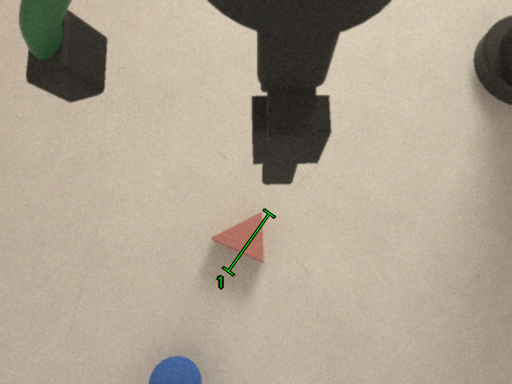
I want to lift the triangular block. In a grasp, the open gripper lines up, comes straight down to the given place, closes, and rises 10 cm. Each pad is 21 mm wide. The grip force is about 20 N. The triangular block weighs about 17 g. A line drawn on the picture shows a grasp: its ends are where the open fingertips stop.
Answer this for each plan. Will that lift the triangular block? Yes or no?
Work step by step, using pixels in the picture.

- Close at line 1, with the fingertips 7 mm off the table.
Open fingertips: [228, 271] and [269, 213]
Way in: clear.
The fingers overlap it by 14 mm from their tips.
Width at the pads: 38 mm
Once gripped, the pads press on it about 5° from head-on.
Weight: about 17 g
Center of mass: [245, 238], 5 mm horizontally from the middle of where it's gripped
The pads can hold that.
Answer: Yes
